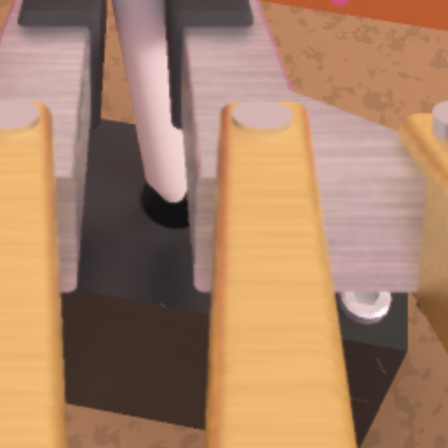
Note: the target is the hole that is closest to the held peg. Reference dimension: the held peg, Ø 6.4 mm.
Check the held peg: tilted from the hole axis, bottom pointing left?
no

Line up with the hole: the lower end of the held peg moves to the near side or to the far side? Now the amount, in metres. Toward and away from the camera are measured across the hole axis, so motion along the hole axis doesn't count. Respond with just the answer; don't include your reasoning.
far side, 0.0002 m

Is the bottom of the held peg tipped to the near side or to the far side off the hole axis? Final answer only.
near side

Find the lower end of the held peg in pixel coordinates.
[174, 195]

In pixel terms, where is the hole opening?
[174, 196]

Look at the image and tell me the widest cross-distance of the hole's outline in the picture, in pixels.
65 px

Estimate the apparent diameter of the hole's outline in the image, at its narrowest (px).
57 px

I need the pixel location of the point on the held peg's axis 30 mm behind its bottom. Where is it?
[139, 4]

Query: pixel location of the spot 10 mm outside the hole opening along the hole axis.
[179, 154]

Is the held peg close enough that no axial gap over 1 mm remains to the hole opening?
yes

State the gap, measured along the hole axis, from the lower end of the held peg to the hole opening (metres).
0.0006 m

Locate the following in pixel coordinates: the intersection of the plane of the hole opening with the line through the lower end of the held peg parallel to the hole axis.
[173, 198]
